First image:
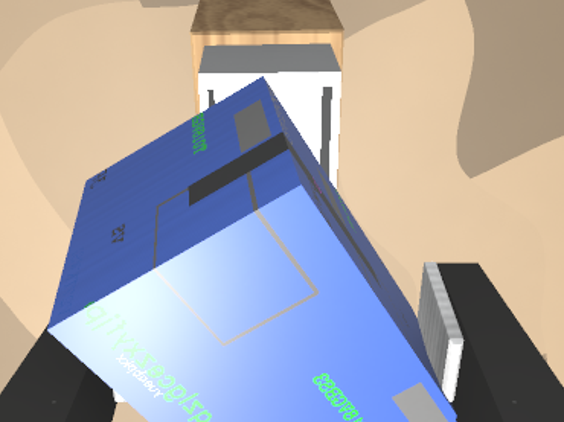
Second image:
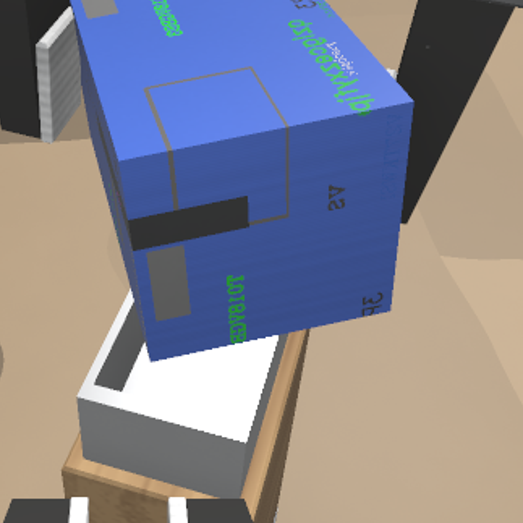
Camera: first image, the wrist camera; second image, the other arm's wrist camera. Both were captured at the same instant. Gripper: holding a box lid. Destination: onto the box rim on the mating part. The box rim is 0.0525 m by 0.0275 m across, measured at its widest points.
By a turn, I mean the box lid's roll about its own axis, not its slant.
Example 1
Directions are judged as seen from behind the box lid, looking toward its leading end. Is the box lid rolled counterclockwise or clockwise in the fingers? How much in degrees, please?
Counterclockwise, 29.4°

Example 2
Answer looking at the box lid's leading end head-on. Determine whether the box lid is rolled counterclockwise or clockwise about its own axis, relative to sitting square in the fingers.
Clockwise

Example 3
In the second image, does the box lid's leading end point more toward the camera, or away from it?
Away
